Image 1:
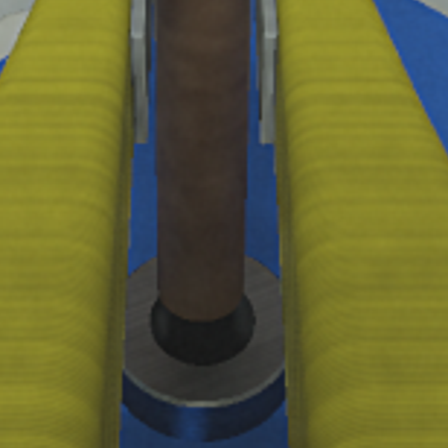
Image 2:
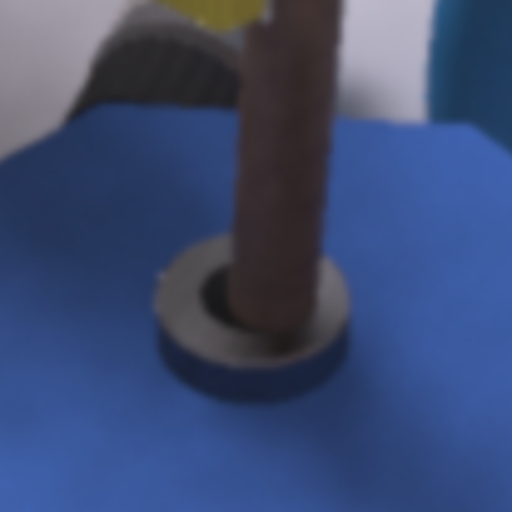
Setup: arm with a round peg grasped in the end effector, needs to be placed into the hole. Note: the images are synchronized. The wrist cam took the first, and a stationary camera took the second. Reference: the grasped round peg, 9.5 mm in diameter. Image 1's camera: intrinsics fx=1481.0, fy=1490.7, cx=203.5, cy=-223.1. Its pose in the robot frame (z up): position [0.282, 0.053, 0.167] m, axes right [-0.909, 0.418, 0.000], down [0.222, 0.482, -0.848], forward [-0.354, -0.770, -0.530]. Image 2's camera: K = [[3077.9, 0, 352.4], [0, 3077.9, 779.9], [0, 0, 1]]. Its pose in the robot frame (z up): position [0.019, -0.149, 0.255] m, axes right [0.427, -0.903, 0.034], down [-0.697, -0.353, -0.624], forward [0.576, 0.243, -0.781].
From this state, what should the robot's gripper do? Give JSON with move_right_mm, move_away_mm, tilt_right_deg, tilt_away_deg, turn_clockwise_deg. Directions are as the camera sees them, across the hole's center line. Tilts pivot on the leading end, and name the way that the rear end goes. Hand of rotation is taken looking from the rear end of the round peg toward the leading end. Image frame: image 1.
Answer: {"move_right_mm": 0.2, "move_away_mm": -3.0, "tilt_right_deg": 0, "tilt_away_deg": -4, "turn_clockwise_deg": 0}
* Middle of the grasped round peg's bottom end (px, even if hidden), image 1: (200, 294)
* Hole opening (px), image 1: (202, 319)
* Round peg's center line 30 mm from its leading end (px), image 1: (202, 78)
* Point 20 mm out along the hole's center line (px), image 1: (202, 189)
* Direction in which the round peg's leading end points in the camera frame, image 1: [-0.01, 0.88, 0.47]
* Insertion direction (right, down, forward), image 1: [0.00, 0.85, 0.53]
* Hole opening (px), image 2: (253, 295)
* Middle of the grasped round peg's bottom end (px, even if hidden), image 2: (272, 306)
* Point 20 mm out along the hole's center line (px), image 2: (255, 147)
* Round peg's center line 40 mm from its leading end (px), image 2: (294, 10)
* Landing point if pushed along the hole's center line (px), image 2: (272, 309)
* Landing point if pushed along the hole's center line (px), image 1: (200, 297)
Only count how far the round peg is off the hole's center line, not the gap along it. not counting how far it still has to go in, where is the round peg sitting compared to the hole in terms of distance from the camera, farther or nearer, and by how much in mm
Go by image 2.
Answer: nearer, 2 mm
